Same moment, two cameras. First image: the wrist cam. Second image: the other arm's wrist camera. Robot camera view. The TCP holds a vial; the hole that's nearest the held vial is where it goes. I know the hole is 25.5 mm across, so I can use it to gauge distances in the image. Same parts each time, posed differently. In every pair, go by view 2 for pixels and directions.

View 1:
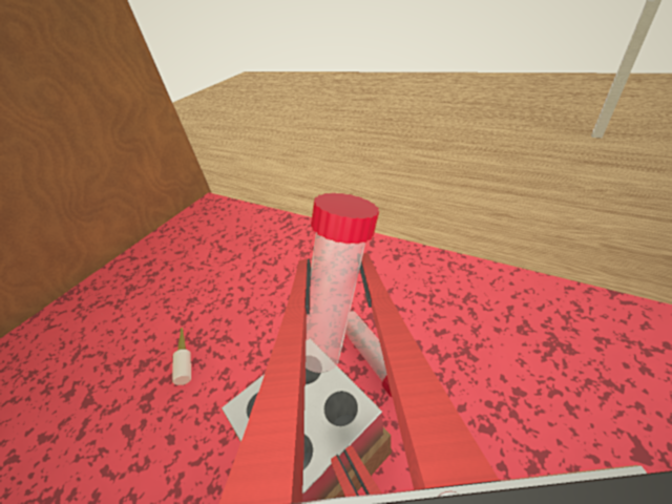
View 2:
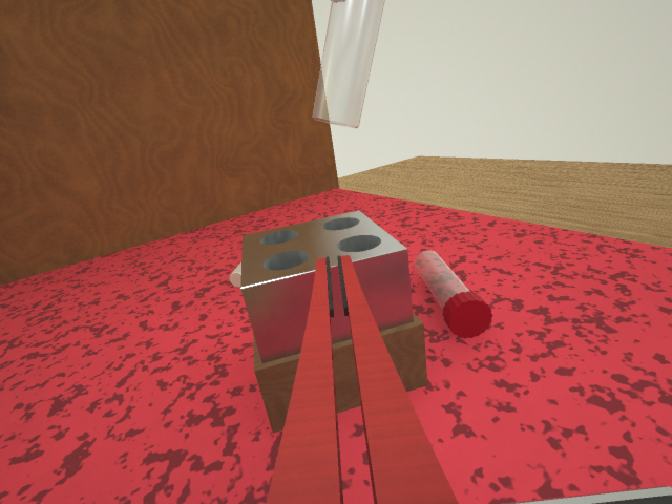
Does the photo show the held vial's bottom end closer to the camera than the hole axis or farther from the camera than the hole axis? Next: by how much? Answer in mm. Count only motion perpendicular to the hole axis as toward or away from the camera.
farther, 6.4 mm
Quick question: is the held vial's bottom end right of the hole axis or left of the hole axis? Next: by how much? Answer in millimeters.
left, 3.7 mm
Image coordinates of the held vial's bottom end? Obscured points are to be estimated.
(335, 124)
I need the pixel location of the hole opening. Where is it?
(358, 243)

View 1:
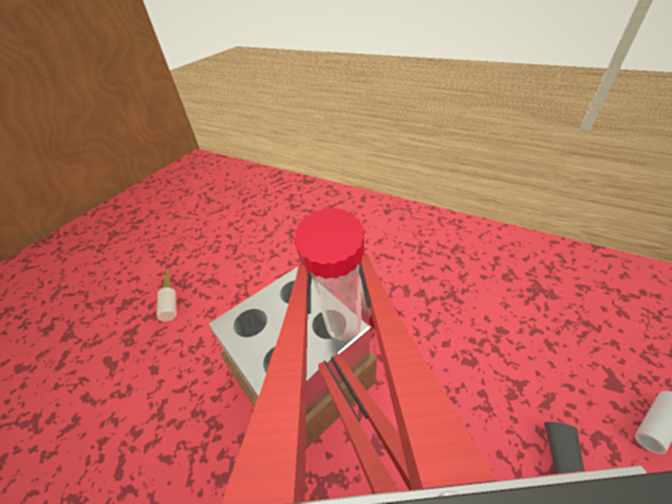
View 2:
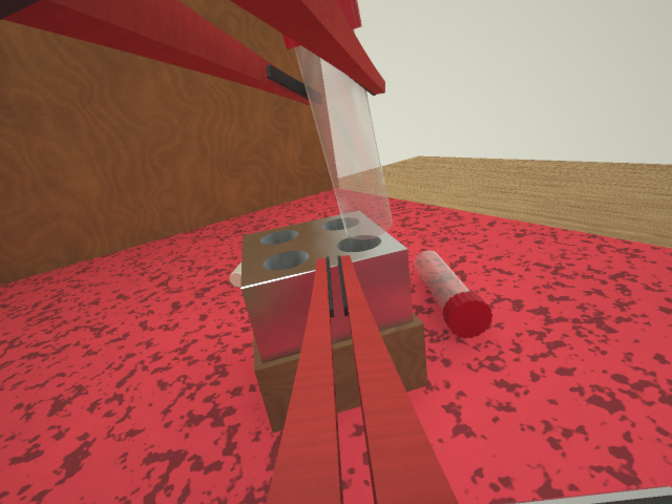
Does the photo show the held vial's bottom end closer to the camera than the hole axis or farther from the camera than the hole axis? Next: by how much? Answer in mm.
closer, 12.4 mm
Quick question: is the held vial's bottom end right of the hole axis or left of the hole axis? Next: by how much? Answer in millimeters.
right, 6.5 mm
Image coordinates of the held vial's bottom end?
(369, 228)
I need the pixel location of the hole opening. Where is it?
(358, 243)

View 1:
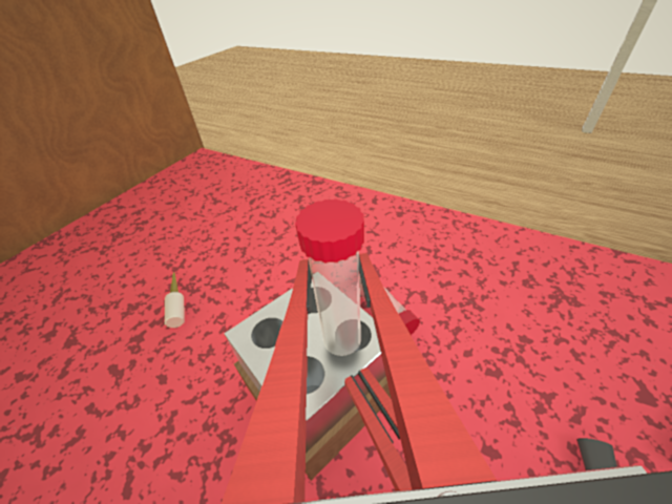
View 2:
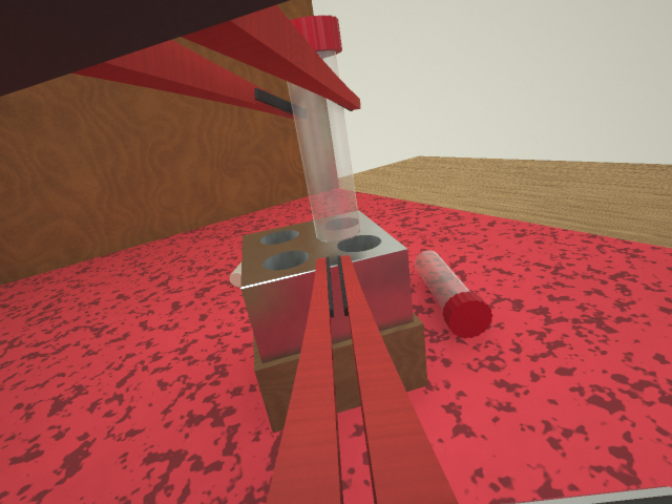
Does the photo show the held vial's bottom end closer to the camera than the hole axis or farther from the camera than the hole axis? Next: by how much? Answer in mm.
closer, 3.7 mm
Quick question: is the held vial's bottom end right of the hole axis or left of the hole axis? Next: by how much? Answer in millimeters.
left, 10.4 mm
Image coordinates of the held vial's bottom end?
(338, 234)
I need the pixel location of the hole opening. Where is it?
(358, 243)

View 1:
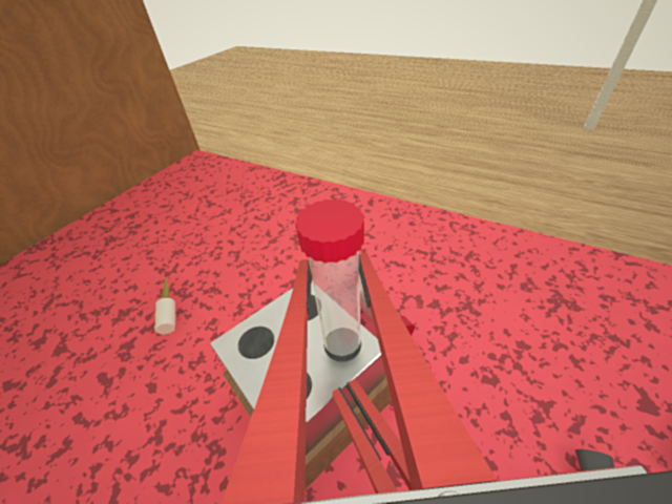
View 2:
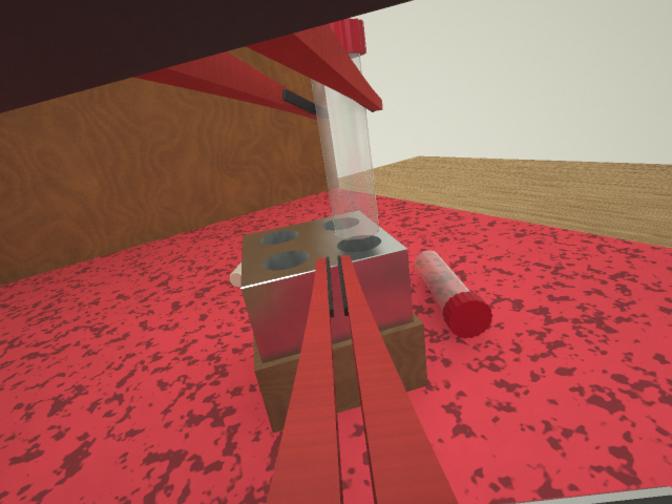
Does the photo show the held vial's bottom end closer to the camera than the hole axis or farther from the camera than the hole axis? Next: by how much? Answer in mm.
0.0 mm
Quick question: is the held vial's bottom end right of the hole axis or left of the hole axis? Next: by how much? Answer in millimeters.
0.0 mm
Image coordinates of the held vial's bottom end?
(357, 233)
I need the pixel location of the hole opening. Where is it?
(358, 243)

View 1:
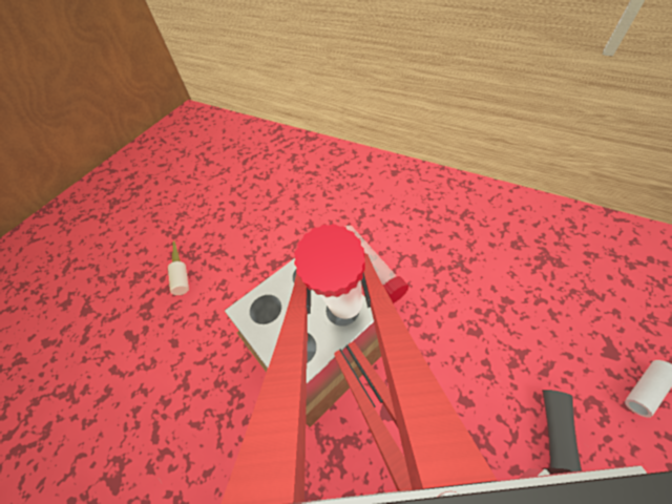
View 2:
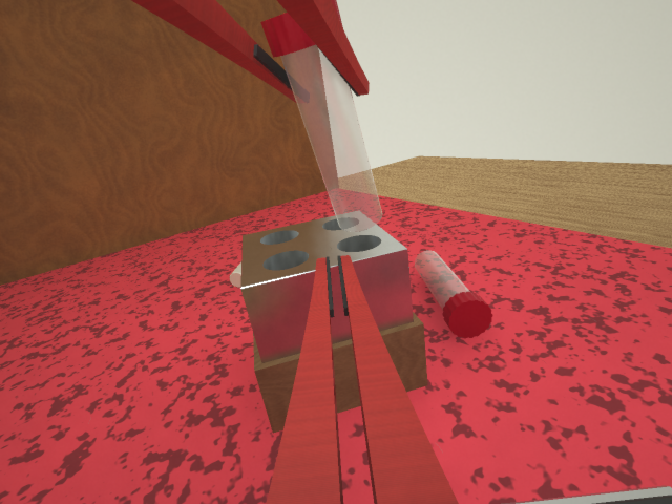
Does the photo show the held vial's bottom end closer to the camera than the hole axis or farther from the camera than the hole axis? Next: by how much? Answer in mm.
closer, 1.4 mm
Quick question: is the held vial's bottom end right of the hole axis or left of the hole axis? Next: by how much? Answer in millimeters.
right, 2.7 mm
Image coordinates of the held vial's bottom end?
(360, 220)
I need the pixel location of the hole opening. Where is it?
(358, 243)

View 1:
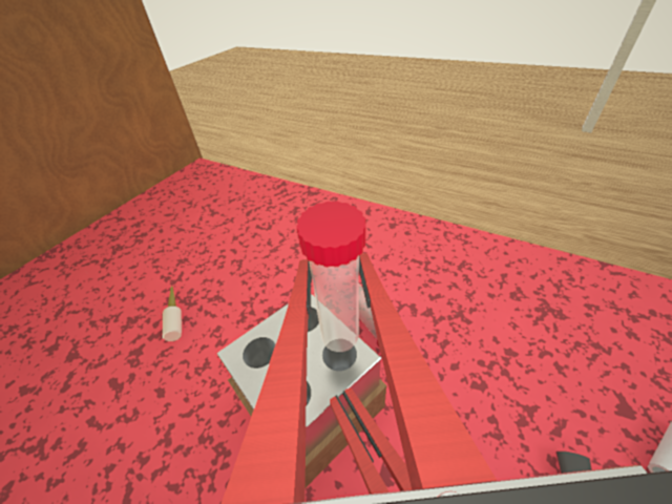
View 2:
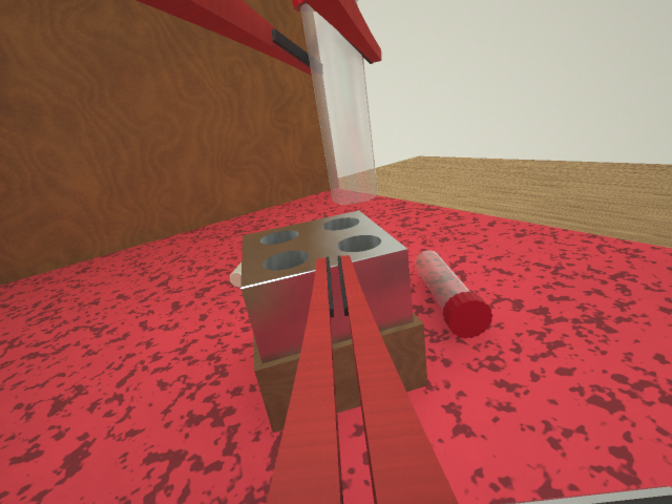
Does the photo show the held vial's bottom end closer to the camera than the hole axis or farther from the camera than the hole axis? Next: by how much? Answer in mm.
closer, 1.6 mm
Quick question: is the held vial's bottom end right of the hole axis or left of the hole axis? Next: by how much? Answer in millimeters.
right, 1.3 mm
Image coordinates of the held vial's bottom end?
(355, 197)
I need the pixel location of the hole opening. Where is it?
(358, 243)
